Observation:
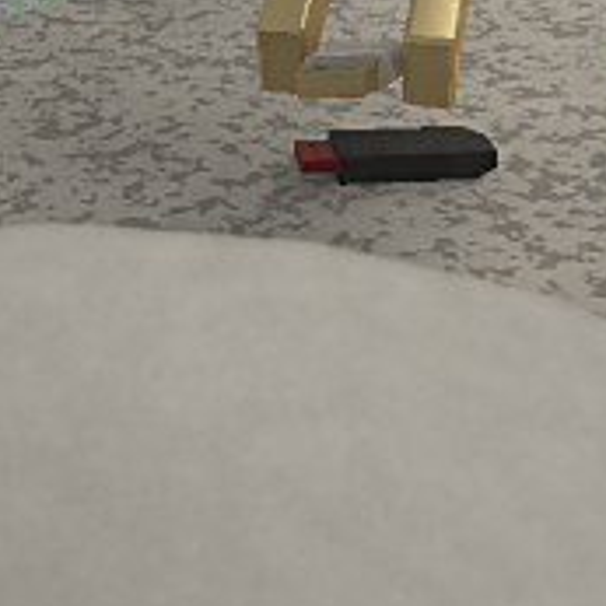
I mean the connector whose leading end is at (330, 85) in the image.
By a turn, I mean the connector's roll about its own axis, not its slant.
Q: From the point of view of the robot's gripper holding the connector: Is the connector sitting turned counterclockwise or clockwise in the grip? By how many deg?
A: 8° clockwise

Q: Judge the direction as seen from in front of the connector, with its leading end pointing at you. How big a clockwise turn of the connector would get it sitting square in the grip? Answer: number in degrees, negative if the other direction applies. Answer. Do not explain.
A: 8

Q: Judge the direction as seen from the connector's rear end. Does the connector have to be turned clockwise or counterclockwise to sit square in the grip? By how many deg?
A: 8° counterclockwise
